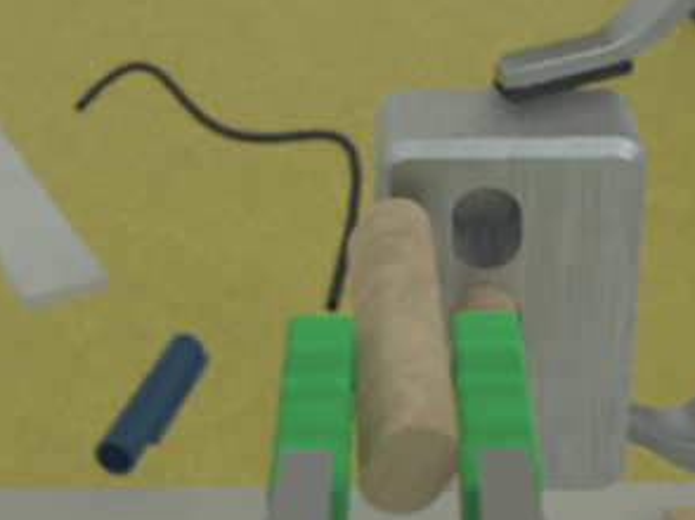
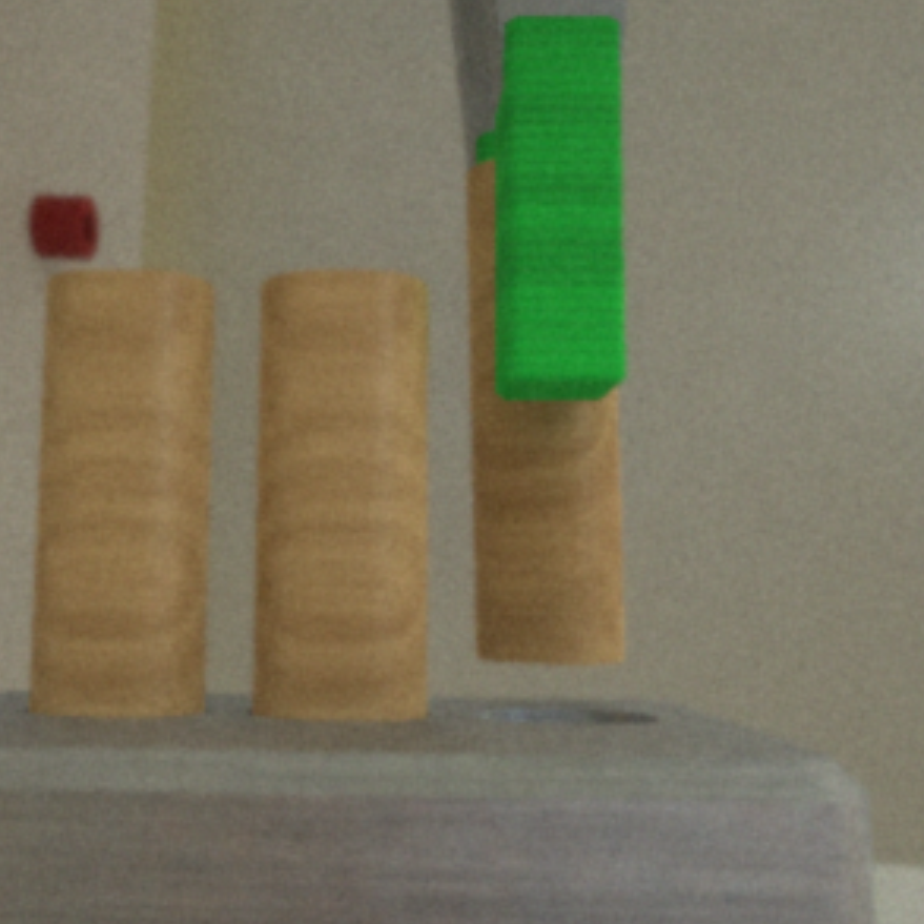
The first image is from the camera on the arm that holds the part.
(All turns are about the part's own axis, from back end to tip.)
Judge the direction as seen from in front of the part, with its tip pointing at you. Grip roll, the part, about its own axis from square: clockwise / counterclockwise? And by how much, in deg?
counterclockwise, 31°
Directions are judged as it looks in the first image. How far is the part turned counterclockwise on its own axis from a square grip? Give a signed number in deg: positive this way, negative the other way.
-31
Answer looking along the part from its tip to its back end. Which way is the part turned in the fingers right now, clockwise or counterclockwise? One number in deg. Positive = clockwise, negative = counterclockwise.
-31
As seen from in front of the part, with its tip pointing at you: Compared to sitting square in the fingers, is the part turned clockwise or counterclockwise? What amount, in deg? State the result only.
counterclockwise, 31°
